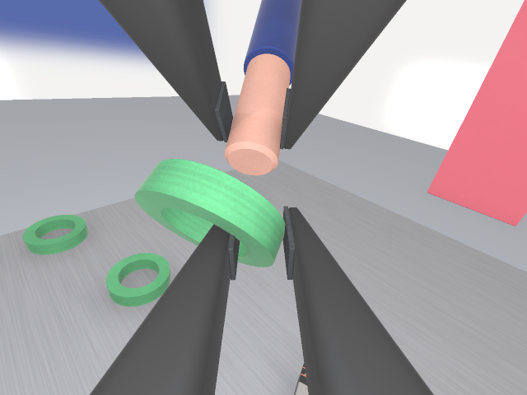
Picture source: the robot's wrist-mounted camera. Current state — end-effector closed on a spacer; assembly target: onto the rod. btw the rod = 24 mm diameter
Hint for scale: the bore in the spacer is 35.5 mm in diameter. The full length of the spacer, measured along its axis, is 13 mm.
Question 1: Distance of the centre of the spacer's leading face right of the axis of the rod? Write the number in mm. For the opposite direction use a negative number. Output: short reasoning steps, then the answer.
Leading end at (220, 205), rod at (250, 163)
Gap along the axis ≈ 23.0 mm
Pushed straight on, it lands at (232, 157)
Its miss has a component of 19.0 px left
Scale that way ≈ 2.31 px/mm
Offset = 19.0 / 2.31 = 8.2 mm
Answer: -8.2
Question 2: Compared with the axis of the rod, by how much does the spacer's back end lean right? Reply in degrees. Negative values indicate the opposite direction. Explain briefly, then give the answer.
Leading end at (220, 205)
10 mm back along its center line: (208, 227)
If it were straight, that would be at (214, 229)
The difference has a component of 6.4 px left
At about 2.72 px/mm, that's 6.4 / 2.72 = 2.4 mm
Its back end leans asin(2.4 / 10) = 14° that way, so its leading end points right
Answer: -14
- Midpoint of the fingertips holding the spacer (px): (261, 220)
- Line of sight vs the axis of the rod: 56°
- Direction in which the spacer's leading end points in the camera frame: [0.38, -0.81, 0.44]
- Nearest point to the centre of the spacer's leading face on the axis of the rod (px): (240, 210)
